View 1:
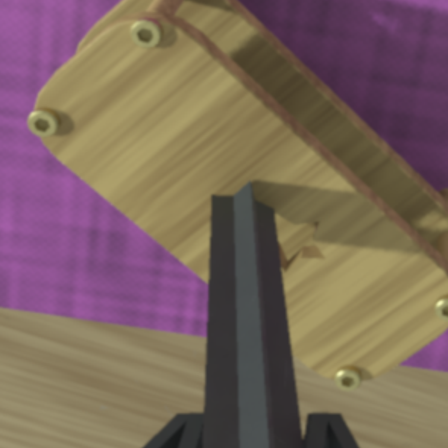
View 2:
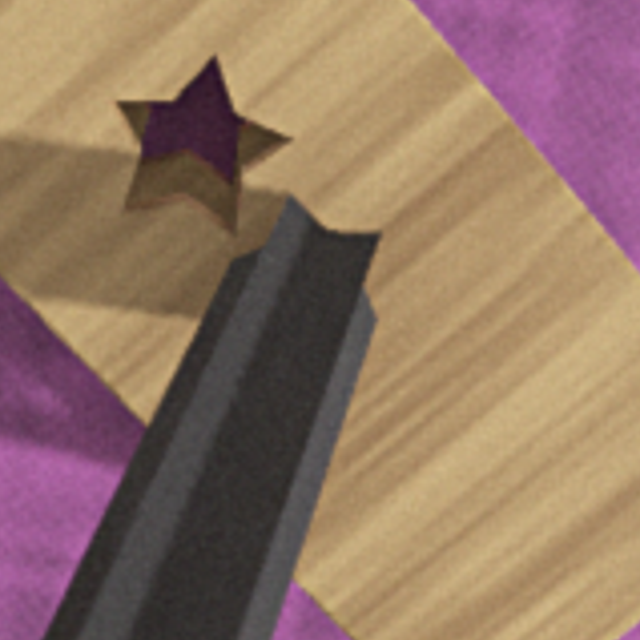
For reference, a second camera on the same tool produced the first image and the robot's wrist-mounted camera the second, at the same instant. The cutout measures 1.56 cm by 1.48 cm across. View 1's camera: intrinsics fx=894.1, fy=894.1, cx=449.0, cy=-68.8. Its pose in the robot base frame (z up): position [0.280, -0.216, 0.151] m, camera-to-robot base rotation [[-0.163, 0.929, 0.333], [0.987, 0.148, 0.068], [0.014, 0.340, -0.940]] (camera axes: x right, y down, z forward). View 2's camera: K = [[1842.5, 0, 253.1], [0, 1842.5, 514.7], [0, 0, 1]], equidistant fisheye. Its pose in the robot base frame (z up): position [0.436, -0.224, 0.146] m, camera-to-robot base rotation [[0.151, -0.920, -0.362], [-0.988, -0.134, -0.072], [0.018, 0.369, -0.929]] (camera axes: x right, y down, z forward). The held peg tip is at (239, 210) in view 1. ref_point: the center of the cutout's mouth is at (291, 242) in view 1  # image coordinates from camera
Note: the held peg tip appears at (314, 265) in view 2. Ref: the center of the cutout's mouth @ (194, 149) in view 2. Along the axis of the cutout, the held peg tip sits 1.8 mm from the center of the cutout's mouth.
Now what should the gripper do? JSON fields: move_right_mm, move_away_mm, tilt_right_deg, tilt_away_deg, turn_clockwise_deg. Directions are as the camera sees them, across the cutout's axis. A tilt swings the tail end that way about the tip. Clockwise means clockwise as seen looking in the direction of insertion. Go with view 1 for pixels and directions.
{"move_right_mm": 12.0, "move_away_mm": 6.4, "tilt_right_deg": -9, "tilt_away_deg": 16, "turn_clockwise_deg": 28}
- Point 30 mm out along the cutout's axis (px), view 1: (265, 354)
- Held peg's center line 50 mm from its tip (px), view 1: (245, 350)
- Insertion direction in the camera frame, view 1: [-0.01, -0.34, 0.94]
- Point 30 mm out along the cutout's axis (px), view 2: (189, 229)
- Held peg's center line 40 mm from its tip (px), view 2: (201, 537)
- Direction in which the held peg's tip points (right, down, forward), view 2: [0.21, -0.55, 0.81]
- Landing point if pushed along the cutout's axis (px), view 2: (313, 260)
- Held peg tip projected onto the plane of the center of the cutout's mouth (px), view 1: (241, 204)

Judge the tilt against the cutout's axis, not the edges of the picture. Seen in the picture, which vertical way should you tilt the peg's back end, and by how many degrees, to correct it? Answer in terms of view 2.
Up, 12°
